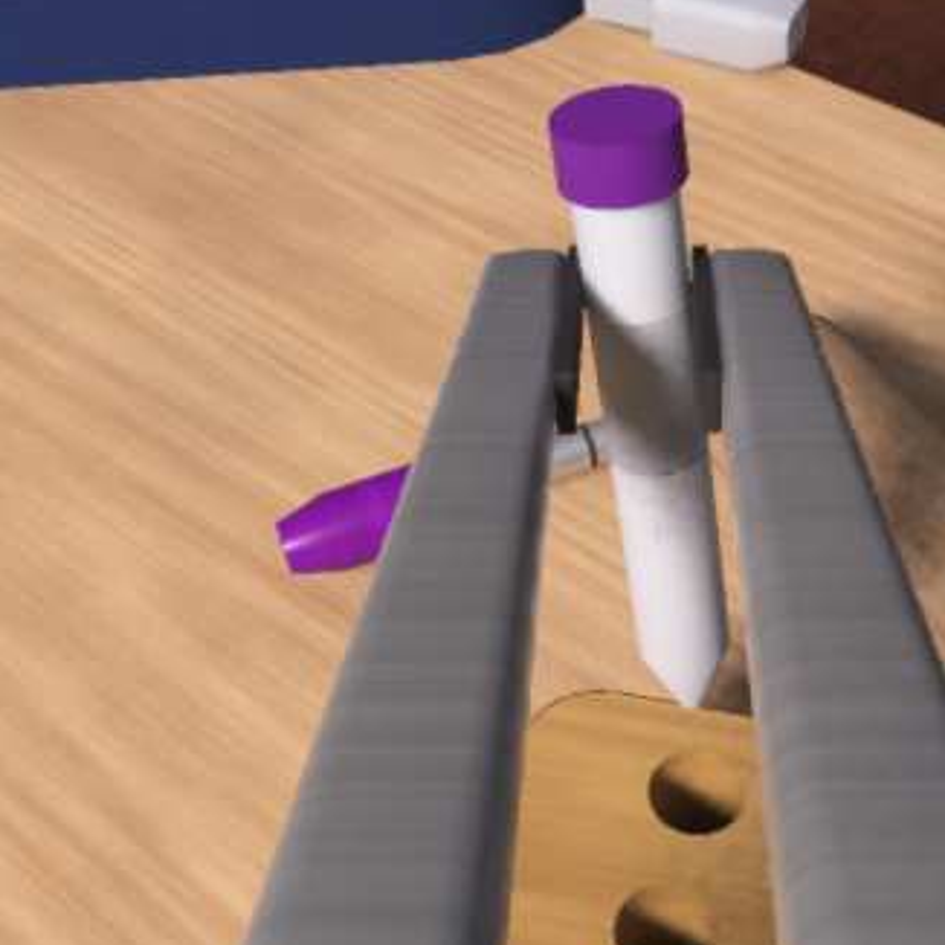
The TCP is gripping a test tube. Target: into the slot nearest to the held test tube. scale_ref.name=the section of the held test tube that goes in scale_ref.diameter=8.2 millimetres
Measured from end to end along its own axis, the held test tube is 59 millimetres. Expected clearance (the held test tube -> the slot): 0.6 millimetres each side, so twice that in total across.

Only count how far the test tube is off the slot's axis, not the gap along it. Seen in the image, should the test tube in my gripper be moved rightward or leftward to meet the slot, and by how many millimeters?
Rightward, 0.7 mm
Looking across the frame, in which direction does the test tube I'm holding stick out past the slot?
To the left.
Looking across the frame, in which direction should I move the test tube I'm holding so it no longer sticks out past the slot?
To the right.
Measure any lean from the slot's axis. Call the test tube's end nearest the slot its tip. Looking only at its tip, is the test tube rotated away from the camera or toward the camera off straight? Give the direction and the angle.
Toward the camera, 7°
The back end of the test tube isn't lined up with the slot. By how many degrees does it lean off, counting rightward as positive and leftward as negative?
-6°
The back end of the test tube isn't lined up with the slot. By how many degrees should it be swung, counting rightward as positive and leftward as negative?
+6°
